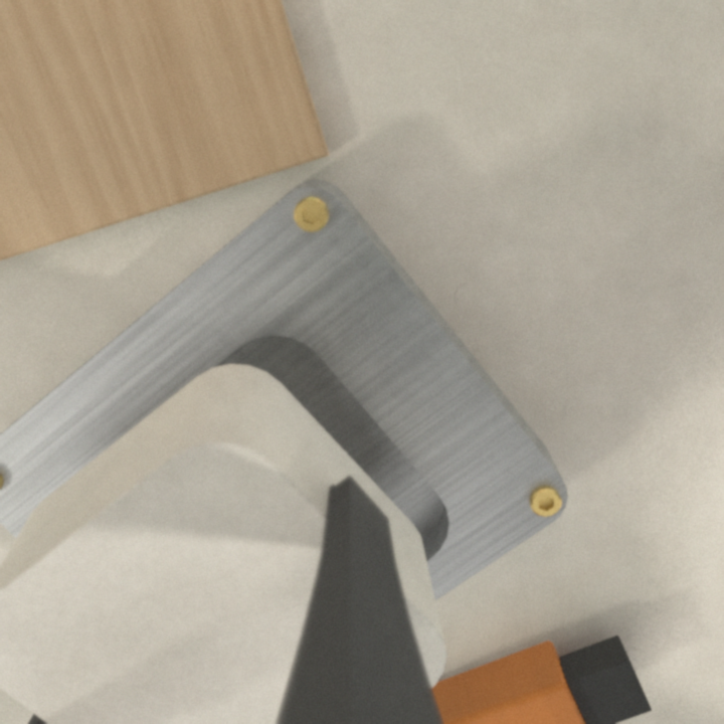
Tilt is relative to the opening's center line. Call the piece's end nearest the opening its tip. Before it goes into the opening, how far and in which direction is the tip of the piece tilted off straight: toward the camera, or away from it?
3° toward the camera
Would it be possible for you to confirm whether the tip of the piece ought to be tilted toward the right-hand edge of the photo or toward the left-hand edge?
It ought to be tilted toward the right-hand edge.
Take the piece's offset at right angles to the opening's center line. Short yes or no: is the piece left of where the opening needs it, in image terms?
Yes
